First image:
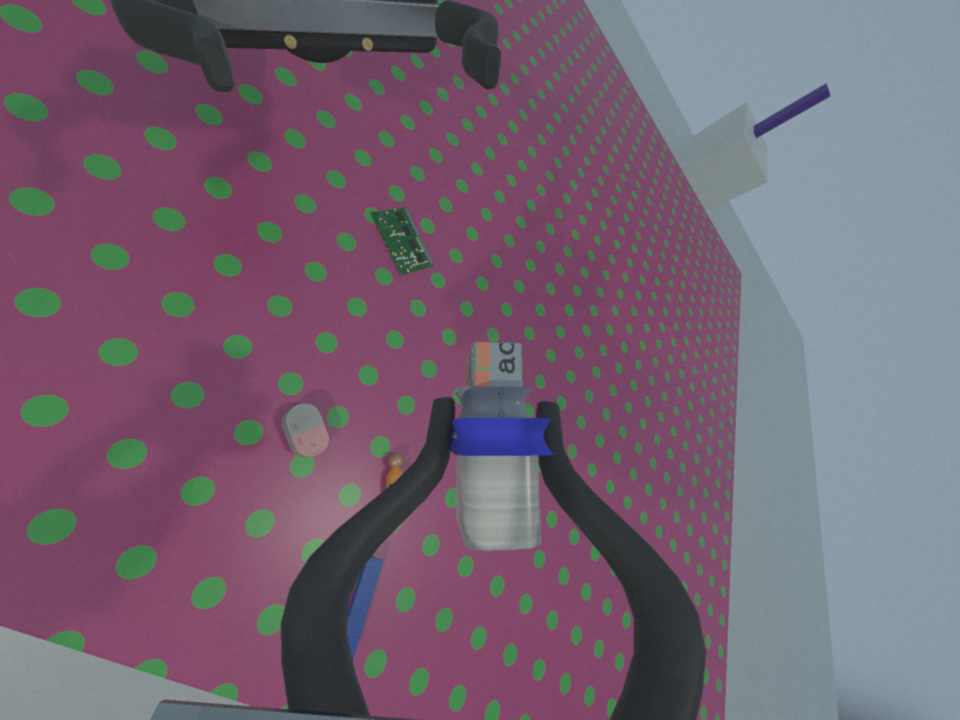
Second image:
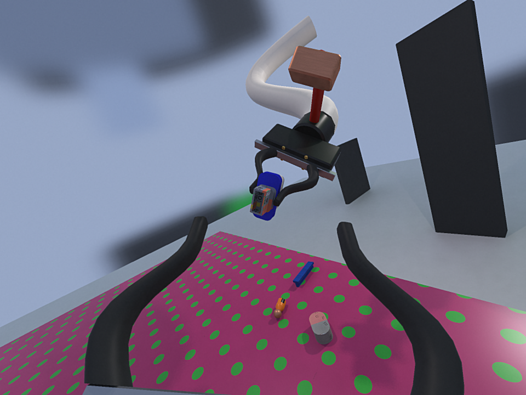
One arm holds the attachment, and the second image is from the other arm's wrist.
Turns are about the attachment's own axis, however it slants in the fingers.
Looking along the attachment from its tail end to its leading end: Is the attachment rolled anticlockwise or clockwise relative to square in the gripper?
clockwise
